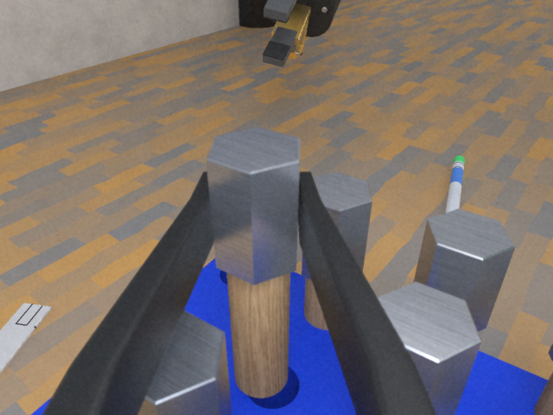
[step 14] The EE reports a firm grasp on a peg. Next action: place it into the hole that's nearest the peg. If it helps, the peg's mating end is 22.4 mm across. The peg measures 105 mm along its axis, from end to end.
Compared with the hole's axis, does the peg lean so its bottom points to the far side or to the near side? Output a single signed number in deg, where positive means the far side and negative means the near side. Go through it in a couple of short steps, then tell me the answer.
Bottom at [261, 374]
50 mm back along its center line: [258, 285]
If it were straight, that would be at [259, 286]
The difference has a component of 0.3 px to the far side
At about 1.93 px/mm, that's 0.3 / 1.93 = 0.2 mm
Its tail end leans asin(0.2 / 50) = 0° that way
Answer: 0
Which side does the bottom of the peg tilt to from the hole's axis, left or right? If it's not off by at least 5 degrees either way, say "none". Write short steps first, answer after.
Bottom at [261, 374]
50 mm back along its center line: [258, 285]
If it were straight, that would be at [259, 286]
The difference has a component of 0.3 px left
At about 2.78 px/mm, that's 0.3 / 2.78 = 0.1 mm
Its tail end leans asin(0.1 / 50) = 0° that way
Answer: none
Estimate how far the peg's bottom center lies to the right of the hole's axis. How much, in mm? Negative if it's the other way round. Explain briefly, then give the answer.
Bottom at [261, 374], hole at [272, 384]
Gap along the axis ≈ 3.4 mm
Pushed straight in, it lands at [261, 379]
Its miss has a component of 10.9 px left
Scale that way ≈ 2.37 px/mm
Offset = 10.9 / 2.37 = 4.6 mm
Answer: -4.6
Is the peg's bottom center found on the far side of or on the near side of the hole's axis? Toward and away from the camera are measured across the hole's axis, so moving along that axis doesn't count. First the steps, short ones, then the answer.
Bottom at [261, 374], hole at [272, 384]
Gap along the axis ≈ 3.4 mm
Pushed straight in, it lands at [261, 379]
Its miss has a component of 5.4 px to the far side
Scale that way ≈ 2.05 px/mm
Offset = 5.4 / 2.05 = 2.6 mm
Answer: far side
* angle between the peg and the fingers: 90 degrees
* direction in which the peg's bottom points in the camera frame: [0.00, 0.83, 0.55]
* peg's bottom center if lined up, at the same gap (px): [272, 379]
